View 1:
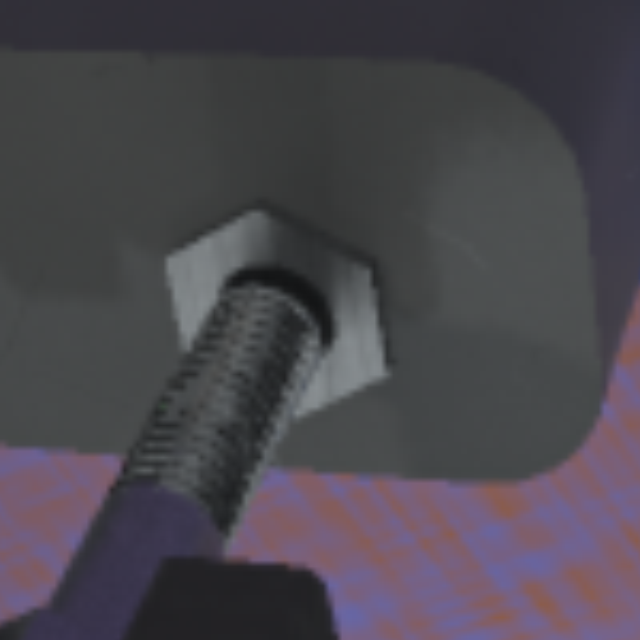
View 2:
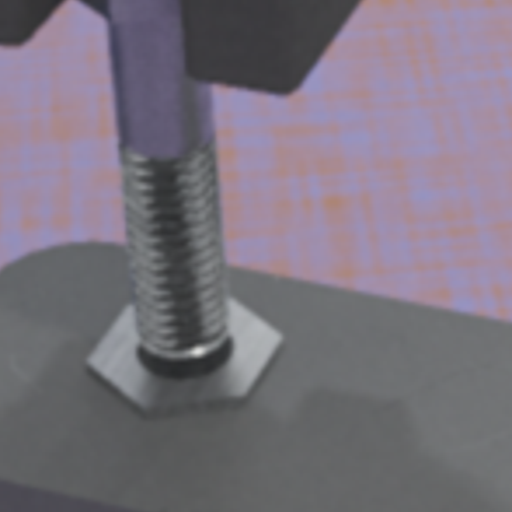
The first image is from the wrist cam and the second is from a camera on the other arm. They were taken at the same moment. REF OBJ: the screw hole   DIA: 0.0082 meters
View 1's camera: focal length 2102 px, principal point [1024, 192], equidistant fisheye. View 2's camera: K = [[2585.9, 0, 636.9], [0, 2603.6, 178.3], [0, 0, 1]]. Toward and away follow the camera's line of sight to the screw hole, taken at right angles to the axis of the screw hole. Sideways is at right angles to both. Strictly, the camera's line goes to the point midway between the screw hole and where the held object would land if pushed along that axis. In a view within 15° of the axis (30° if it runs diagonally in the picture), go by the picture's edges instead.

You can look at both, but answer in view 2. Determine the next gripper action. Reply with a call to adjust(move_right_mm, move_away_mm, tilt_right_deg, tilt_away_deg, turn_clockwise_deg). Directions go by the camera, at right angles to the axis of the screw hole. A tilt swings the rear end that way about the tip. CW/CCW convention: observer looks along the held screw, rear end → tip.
adjust(0.0, 0.0, 0, 0, 0)
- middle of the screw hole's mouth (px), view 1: [275, 317]
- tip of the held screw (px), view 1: [266, 334]
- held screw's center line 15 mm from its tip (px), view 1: [188, 482]
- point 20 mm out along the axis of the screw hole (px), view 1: [171, 516]
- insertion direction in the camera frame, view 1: [0.02, -0.52, 0.86]
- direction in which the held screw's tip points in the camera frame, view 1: [0.02, -0.52, 0.86]
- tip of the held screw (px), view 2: [183, 330]
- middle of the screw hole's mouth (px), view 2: [185, 348]
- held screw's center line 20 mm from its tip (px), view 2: [166, 129]
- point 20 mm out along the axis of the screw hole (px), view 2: [168, 149]
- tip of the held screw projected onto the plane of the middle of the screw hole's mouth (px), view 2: [185, 349]
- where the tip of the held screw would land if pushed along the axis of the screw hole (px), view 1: [275, 317]
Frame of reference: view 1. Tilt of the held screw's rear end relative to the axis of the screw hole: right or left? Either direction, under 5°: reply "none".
none
